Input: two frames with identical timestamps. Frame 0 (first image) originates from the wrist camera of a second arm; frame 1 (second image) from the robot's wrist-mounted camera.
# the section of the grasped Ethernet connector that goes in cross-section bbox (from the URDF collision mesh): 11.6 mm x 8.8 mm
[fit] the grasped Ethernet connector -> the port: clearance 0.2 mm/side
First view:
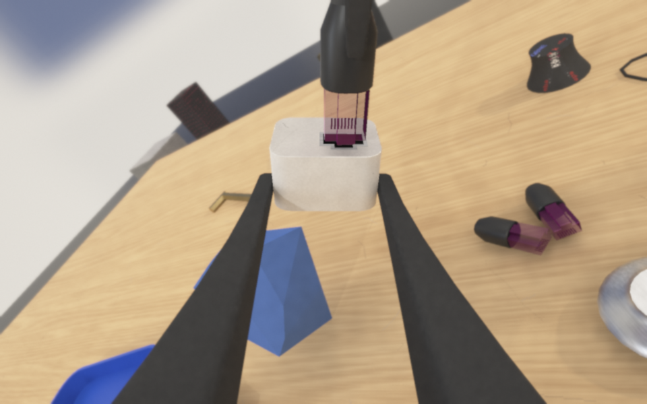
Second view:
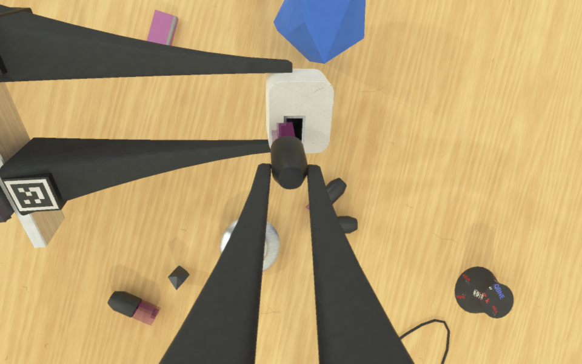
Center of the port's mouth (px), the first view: [342, 139]
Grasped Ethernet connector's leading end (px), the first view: [344, 135]
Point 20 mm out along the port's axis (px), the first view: [345, 72]
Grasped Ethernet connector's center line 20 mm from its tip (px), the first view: [347, 65]
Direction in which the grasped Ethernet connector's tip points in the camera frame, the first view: [-0.01, 0.78, 0.62]
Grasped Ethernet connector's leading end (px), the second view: [284, 134]
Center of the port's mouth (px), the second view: [294, 131]
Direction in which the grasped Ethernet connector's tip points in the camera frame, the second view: [-0.09, -0.55, 0.83]
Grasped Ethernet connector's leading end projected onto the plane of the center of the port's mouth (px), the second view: [283, 131]
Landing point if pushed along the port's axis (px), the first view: [343, 145]
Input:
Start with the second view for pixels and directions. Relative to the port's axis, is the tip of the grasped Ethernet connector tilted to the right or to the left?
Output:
Right
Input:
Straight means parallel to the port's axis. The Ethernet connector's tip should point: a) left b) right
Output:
a
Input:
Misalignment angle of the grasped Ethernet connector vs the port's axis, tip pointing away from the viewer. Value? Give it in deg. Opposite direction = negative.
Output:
1
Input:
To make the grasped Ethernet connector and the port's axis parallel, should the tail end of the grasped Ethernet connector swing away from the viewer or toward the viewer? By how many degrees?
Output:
Away, 1°
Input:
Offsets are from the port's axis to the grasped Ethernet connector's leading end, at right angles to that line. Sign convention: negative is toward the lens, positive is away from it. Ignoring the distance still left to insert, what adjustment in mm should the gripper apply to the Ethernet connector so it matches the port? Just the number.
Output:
1
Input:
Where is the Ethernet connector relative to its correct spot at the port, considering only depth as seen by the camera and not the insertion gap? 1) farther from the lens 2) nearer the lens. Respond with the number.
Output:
2
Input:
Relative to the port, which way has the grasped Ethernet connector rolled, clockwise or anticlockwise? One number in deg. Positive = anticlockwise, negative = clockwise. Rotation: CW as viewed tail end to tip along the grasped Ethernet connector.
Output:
3
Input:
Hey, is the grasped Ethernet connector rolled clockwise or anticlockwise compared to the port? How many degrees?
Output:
Anticlockwise, 3°
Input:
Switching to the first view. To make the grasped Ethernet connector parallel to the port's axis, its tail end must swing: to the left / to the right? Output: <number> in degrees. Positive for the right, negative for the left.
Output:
0
